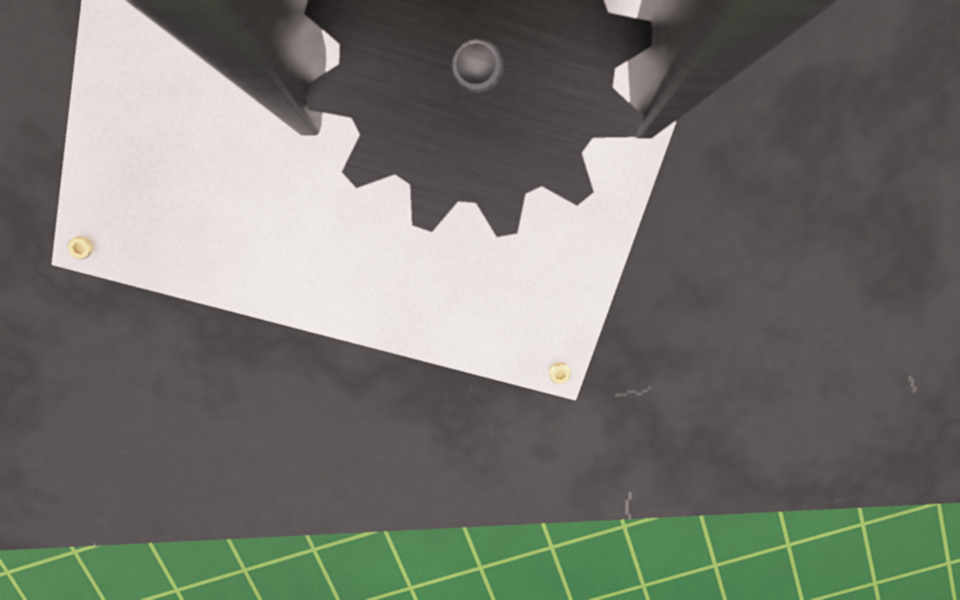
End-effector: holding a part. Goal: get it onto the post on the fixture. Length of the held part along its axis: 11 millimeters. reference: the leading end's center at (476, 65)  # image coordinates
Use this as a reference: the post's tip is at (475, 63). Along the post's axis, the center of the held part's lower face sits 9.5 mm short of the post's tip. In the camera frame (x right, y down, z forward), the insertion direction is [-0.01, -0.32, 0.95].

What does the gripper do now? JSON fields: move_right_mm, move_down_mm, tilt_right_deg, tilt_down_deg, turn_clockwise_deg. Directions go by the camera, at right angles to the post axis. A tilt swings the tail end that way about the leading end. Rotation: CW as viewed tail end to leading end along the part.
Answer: {"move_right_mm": -0.1, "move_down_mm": 0.0, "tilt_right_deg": 0, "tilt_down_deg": 1, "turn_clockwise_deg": 0}
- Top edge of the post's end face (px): (475, 42)
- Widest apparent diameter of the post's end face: 41 px
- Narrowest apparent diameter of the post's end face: 39 px
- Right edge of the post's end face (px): (495, 63)
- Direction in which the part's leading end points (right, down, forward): [-0.02, -0.30, 0.95]
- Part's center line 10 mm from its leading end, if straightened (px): (477, 67)
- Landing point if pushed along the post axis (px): (476, 63)
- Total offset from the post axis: 0.1 mm
